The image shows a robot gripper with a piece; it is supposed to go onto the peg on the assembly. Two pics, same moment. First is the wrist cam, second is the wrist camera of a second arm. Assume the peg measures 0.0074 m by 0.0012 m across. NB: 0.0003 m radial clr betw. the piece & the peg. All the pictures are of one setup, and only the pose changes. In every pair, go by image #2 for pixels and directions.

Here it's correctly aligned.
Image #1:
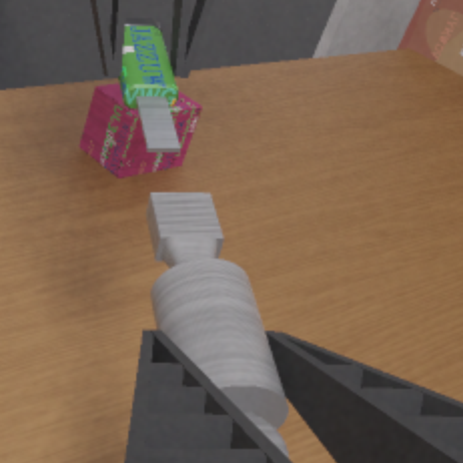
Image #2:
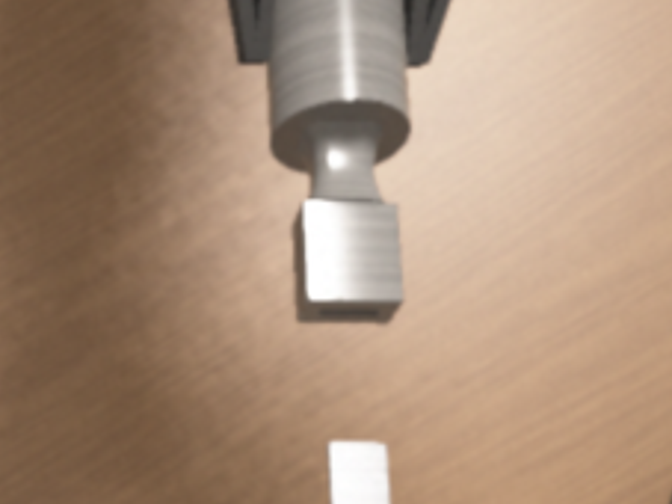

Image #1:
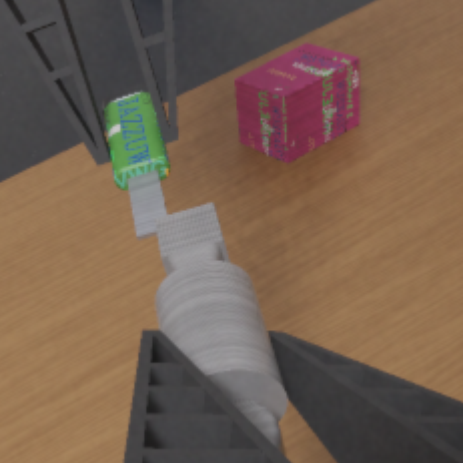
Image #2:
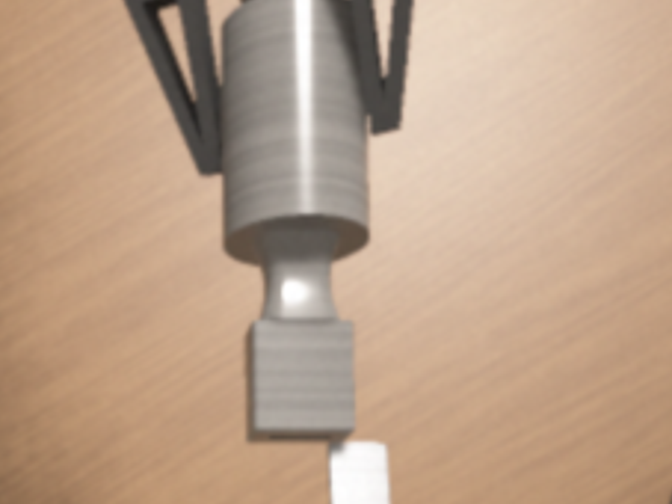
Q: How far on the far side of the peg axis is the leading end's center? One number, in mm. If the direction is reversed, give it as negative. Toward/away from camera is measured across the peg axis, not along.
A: -3.0
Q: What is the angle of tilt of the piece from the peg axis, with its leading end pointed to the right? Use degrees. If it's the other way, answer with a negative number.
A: -2

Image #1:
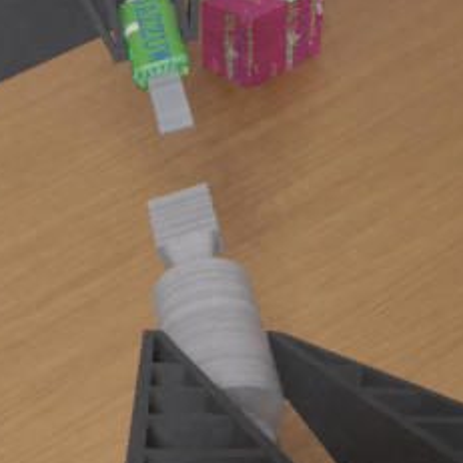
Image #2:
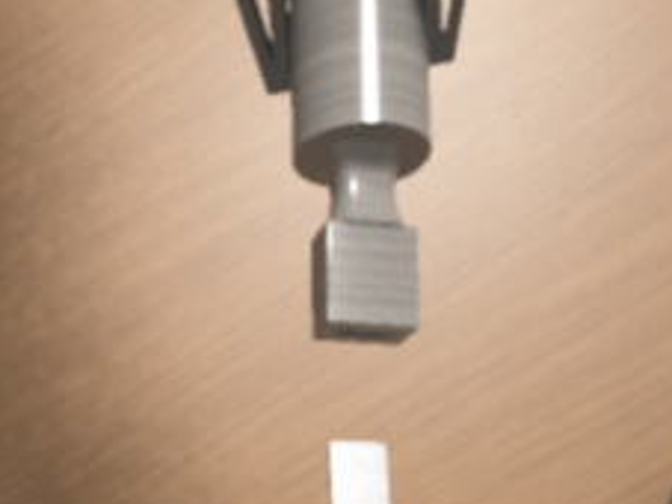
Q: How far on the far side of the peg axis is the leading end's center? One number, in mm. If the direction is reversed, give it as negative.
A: +4.7
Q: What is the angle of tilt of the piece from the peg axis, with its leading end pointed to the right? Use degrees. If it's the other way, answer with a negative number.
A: -2
